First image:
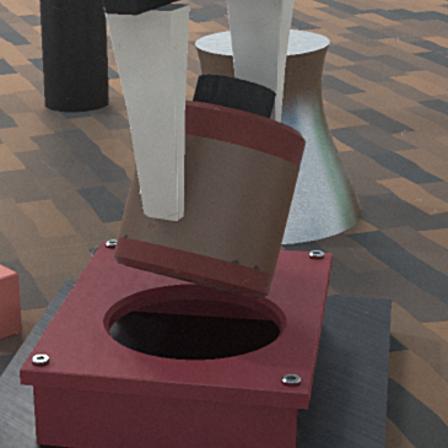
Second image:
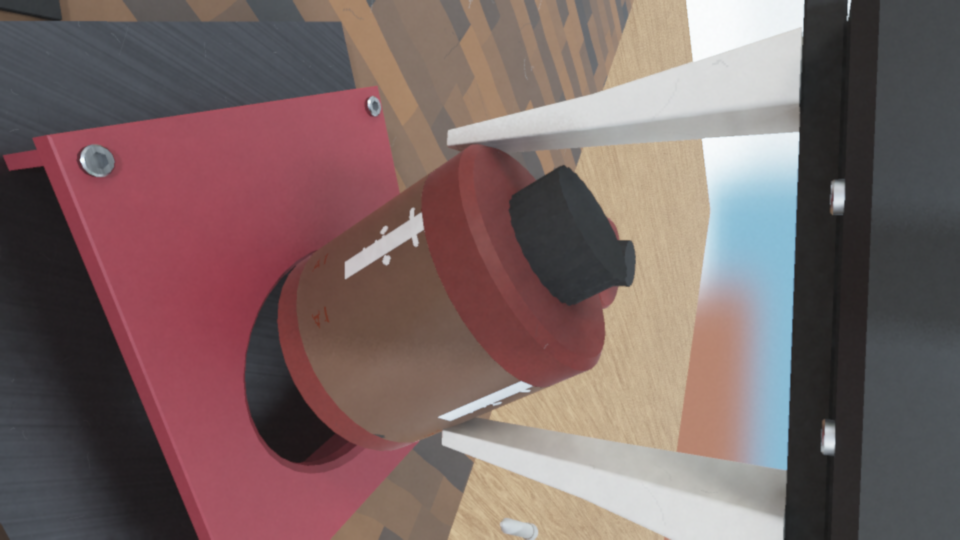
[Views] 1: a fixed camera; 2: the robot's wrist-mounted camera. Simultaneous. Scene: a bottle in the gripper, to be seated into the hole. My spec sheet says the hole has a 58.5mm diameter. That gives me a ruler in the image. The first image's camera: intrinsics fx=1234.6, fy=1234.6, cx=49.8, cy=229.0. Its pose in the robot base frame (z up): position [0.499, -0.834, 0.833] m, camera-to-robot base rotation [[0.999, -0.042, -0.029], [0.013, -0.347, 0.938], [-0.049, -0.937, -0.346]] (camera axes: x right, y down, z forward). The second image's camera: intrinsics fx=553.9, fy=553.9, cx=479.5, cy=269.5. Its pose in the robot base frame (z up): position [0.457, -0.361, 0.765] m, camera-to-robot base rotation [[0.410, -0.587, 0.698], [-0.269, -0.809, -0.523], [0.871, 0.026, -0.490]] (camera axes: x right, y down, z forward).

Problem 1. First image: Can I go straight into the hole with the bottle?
No. Tilt the bottle's back end 14° left and 24° toward the camera, pivoting on its leading end. Move the bottle 1.5 mm right and 5.7 mm toward the camera. Then guide it straight in.
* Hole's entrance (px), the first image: (194, 319)
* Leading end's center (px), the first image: (189, 280)
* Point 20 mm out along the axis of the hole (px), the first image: (193, 264)
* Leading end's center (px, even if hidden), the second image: (362, 348)
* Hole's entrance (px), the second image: (339, 357)
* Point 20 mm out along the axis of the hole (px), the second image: (397, 365)
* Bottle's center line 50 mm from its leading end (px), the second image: (519, 262)
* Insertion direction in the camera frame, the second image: [-0.87, -0.03, 0.49]
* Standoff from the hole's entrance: 11.8 mm
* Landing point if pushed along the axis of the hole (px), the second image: (328, 344)
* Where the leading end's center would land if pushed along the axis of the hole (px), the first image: (189, 312)
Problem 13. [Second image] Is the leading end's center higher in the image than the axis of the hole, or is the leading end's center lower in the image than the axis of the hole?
Higher
